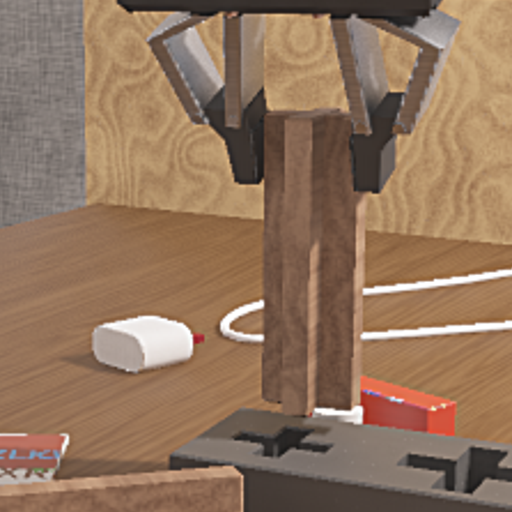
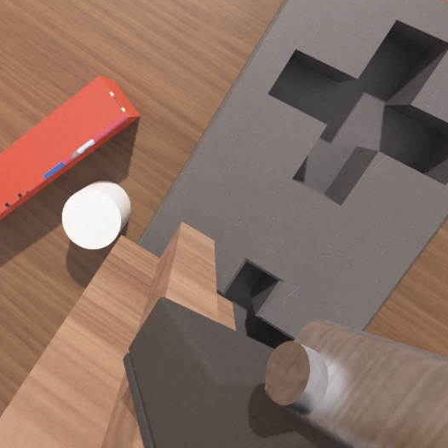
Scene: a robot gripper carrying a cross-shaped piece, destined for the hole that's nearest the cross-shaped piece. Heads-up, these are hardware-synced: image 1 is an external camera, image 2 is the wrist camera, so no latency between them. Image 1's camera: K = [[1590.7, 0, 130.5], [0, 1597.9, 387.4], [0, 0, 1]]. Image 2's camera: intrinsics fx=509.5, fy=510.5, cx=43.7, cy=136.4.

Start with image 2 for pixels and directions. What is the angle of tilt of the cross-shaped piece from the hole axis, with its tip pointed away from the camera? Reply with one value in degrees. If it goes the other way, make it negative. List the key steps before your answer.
If it were straight, the cross-shaped piece would be seen about 19° from end-on
It's seen about 19° from end-on
Its rear end leans 19 - 19 = 0°
So: 0
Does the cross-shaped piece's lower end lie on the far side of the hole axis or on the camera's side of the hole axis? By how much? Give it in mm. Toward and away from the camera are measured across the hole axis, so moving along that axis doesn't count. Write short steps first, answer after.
Image 2: tip at [166, 280], hole at [230, 320]
Image 1: tip at [310, 403], hole at [281, 441]
Let g be the gap along the axis, d the offset away from image 2's camera, and s the offset to the right in image 2
s ≈ -20.5 mm
In image 2 it looks -11.9 mm out along the axis: 0.37 g + 0.92 d + 0.14 s = -11.9
In image 1 it looks 16.0 mm out along the axis: 0.95 g - 0.03 d - 0.31 s = 16.0
Solving: g = 9.7 mm, d = -13.7 mm
So: 13.7 mm to the camera's side
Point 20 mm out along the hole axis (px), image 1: [283, 394]
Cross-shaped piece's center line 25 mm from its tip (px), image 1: [311, 345]
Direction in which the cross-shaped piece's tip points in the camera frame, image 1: [0.01, 0.96, 0.28]
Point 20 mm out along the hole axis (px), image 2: [232, 346]
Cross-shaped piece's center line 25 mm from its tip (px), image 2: [160, 309]
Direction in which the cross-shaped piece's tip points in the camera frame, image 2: [0.30, -0.06, 0.95]
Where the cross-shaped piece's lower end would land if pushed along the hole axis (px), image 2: [169, 271]
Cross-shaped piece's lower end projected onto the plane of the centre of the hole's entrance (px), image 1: [310, 426]
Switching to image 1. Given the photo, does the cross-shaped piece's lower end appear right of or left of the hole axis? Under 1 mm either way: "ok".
Right
